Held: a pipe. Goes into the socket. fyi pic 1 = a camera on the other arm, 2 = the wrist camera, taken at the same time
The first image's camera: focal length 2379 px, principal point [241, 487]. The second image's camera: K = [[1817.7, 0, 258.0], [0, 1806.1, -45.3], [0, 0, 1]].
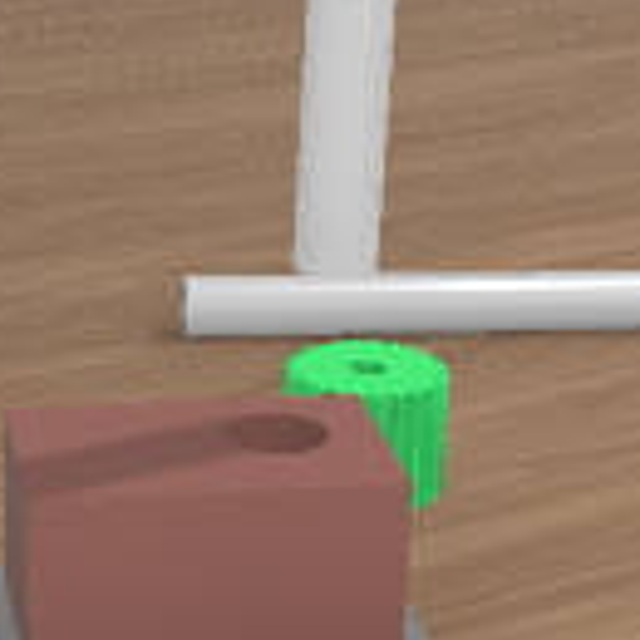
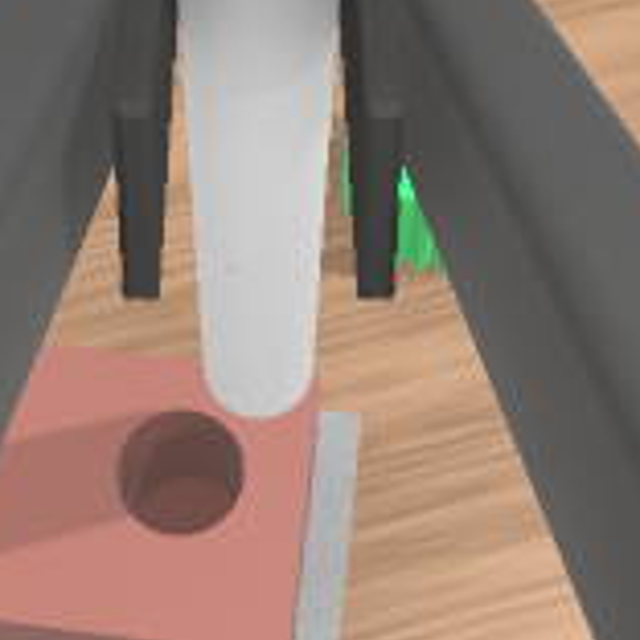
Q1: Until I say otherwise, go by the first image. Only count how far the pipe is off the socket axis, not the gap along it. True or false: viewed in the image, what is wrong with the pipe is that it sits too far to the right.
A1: True

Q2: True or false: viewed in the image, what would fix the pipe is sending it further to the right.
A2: False

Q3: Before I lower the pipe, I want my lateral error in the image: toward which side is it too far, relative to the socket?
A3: The right.

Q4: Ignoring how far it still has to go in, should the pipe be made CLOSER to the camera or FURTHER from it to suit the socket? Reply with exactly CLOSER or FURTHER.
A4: CLOSER

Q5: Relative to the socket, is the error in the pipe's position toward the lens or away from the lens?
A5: Away from the lens

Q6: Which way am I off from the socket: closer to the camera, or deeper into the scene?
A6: Deeper into the scene.
